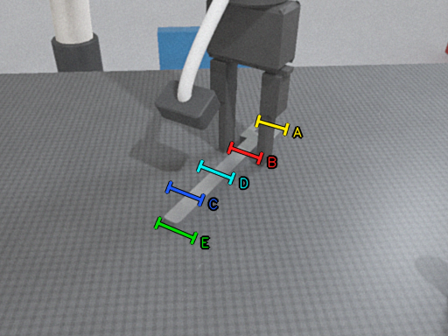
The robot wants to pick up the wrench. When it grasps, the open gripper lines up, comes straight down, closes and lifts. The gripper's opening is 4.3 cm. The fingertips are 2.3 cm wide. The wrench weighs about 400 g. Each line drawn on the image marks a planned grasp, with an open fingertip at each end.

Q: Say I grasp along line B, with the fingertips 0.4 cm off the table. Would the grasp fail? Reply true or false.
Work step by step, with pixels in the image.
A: Open fingertips: (230, 147) and (260, 158)
Way in: clear.
The fingers overlap it by 0.7 cm from their tips.
Width at the pads: 1.8 cm
Once gripped, the pads press on it head-on.
Weight: about 400 g
Center of mass: (230, 165), 3.5 cm horizontally from the middle of where it's gripped
The pads can hold that.
Answer: false
